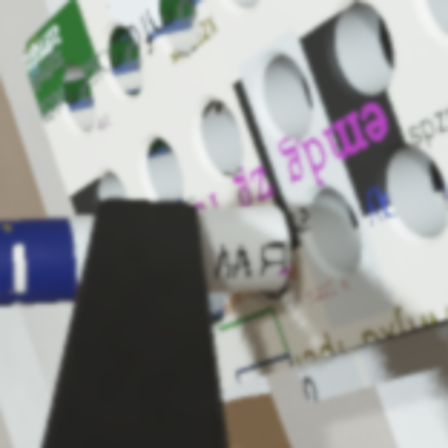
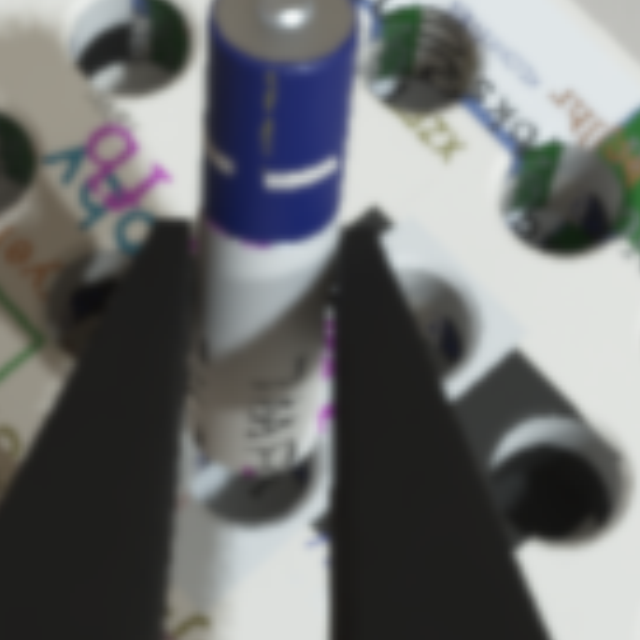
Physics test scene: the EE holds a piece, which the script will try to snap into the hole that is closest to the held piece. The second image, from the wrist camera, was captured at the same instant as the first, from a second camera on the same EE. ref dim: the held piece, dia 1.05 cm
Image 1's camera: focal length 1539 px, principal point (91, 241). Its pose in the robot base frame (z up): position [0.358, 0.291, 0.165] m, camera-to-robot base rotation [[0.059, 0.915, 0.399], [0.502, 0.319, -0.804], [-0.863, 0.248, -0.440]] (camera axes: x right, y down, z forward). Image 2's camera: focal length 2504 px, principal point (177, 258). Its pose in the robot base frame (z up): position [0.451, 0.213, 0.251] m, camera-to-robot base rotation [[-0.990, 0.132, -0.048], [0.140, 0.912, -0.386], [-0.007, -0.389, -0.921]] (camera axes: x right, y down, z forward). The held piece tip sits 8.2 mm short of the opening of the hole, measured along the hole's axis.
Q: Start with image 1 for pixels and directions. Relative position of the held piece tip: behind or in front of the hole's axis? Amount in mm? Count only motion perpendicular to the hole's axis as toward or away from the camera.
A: 0 mm

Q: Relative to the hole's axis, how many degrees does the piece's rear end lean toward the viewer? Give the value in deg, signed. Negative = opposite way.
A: -15

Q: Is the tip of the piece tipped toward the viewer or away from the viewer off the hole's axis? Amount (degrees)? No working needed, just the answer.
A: toward, 15°

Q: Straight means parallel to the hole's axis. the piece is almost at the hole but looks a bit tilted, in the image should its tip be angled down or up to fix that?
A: its tip should be angled up.

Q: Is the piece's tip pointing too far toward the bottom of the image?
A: Yes
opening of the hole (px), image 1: (330, 231)
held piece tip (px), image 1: (278, 247)
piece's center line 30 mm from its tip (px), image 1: (40, 261)
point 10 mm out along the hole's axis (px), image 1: (266, 251)
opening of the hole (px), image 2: (249, 457)
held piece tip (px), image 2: (251, 424)
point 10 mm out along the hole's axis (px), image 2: (252, 417)
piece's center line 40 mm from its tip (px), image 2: (281, 57)
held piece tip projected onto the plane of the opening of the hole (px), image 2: (249, 457)
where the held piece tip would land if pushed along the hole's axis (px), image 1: (330, 231)

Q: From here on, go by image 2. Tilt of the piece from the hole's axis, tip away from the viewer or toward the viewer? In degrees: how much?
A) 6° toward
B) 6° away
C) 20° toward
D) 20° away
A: C
